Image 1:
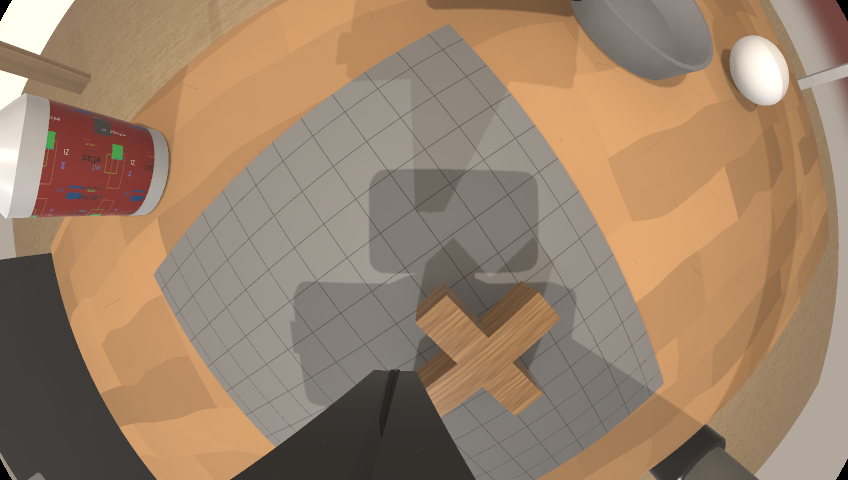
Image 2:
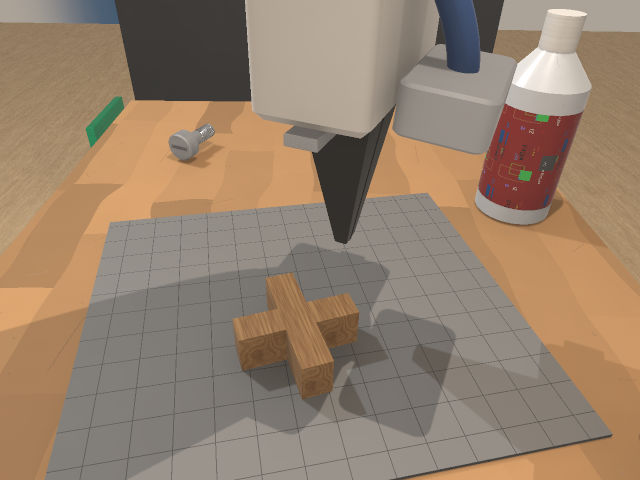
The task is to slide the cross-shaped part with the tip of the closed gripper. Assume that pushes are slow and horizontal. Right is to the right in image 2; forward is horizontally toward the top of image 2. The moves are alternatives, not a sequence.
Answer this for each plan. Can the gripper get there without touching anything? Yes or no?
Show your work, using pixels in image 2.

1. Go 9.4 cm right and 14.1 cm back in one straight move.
Path of the gripper's tip: (344, 238) to (599, 450)
Height above the table: 6.6 cm to 6.6 cm
Nothing is in the way.
Answer: Yes

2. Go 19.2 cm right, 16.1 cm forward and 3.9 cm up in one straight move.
Path of the gripper's tip: (344, 238) to (563, 94)
Height above the table: 6.6 cm to 10.6 cm
After 18.5 cm, a finger hits the bottle at (537, 91).
Answer: No

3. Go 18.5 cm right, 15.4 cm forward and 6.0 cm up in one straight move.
Path of the gripper's tip: (344, 238) to (565, 72)
Height above the table: 6.6 cm to 12.6 cm
After 19.3 cm, a finger hits the bottle at (535, 91).
Answer: No
